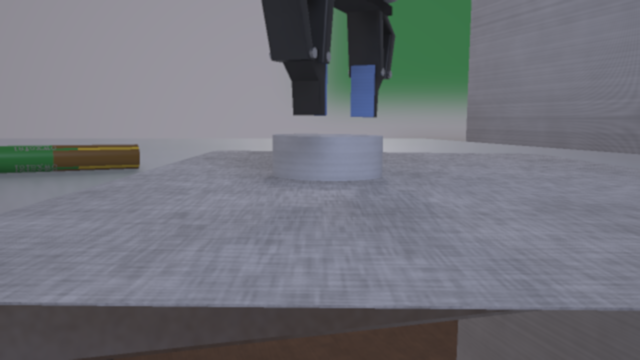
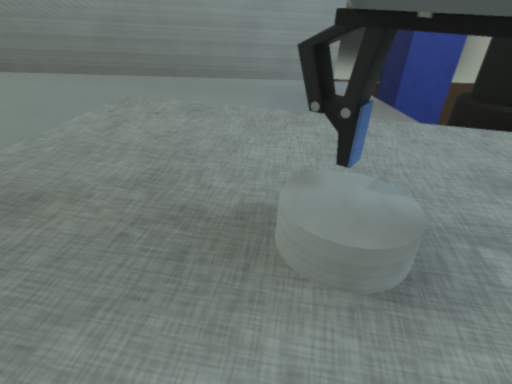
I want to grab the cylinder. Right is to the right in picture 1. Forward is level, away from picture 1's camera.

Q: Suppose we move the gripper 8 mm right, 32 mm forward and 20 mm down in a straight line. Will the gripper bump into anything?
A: Yes
